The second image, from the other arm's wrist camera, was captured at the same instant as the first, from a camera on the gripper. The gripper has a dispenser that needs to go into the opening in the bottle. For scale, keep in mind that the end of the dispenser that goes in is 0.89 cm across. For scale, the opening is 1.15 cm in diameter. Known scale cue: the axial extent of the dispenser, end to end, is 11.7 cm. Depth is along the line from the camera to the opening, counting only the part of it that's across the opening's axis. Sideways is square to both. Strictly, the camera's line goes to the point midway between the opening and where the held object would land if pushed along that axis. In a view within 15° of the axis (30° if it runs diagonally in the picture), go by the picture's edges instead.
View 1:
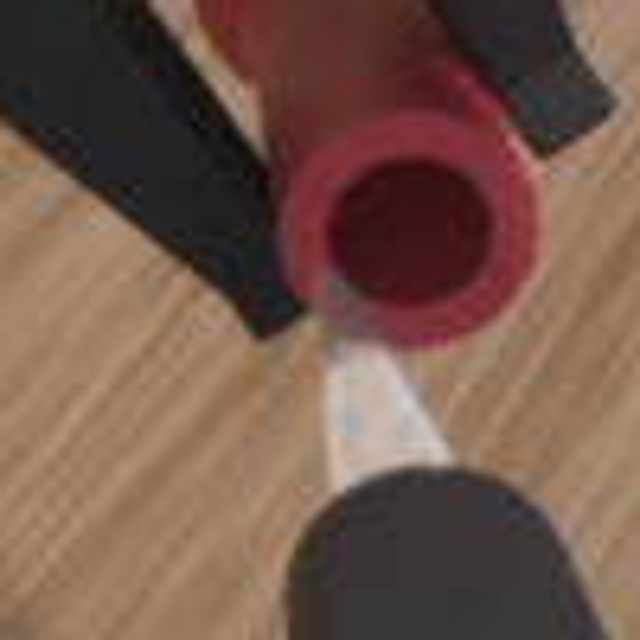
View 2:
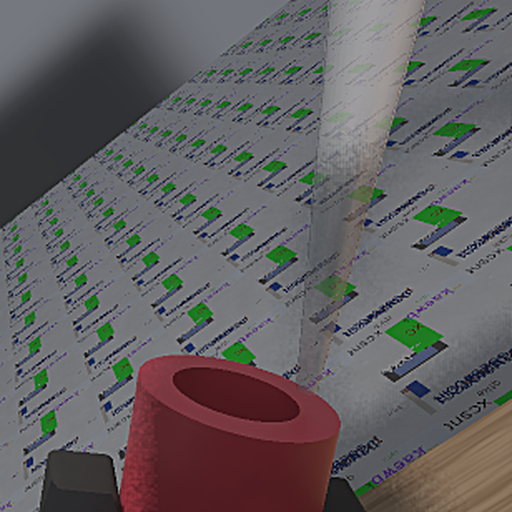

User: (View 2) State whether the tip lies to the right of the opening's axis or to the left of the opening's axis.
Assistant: Right

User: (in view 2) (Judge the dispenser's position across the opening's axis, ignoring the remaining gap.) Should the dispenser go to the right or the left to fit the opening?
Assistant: It should go to the left.

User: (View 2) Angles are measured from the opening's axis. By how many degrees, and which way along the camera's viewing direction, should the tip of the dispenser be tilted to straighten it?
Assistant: 6° toward the camera

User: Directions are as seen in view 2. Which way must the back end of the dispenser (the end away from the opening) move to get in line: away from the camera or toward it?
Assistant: Away from the camera
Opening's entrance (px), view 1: [409, 233]
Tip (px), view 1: [329, 277]
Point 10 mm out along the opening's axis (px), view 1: [426, 290]
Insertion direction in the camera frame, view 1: [0.07, -0.34, 0.94]
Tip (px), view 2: [306, 390]
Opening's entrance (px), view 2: [234, 392]
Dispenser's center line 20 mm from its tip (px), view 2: [343, 180]
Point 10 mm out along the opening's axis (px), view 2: [252, 292]
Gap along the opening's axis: 1.5 mm
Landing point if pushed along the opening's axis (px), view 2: [303, 404]
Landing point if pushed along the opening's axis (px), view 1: [327, 269]
